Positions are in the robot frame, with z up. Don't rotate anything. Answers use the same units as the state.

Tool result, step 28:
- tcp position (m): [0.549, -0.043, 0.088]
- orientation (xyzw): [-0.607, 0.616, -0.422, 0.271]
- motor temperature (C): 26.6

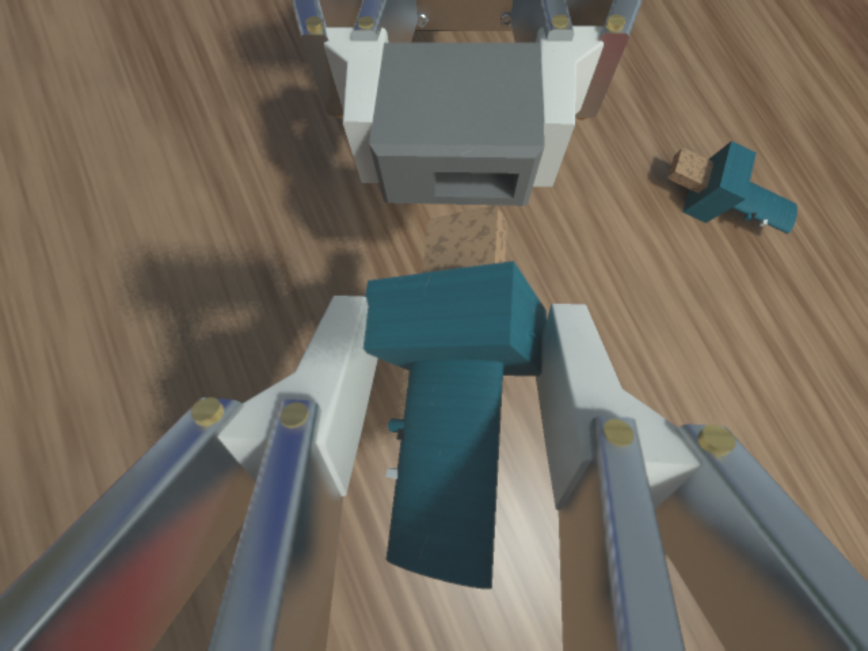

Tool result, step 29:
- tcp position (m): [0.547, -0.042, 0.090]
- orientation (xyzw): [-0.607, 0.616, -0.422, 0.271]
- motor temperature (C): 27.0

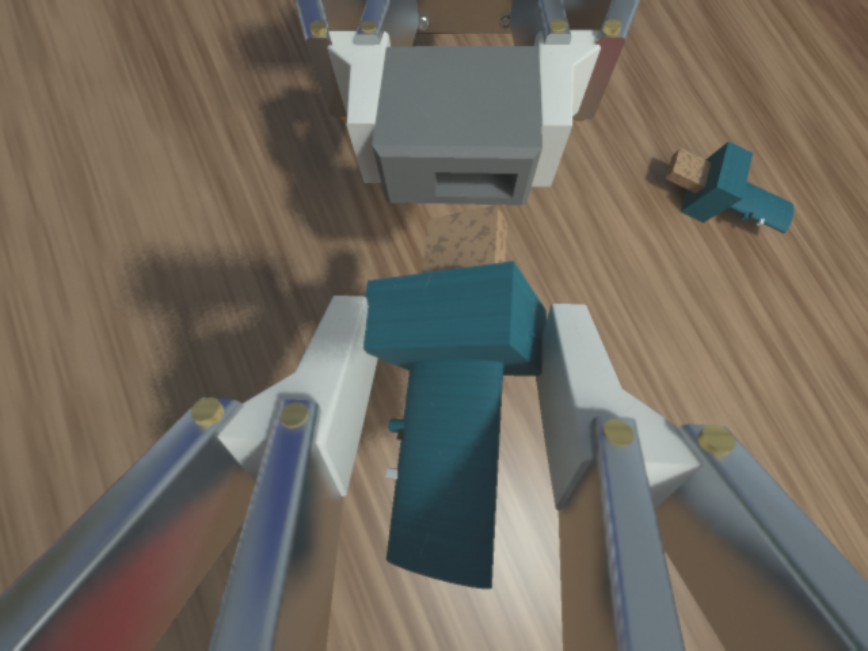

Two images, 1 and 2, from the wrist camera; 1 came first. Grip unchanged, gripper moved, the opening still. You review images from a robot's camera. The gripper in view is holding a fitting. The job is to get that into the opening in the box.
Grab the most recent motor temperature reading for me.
27.0 C
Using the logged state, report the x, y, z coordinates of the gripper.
[0.547, -0.042, 0.090]
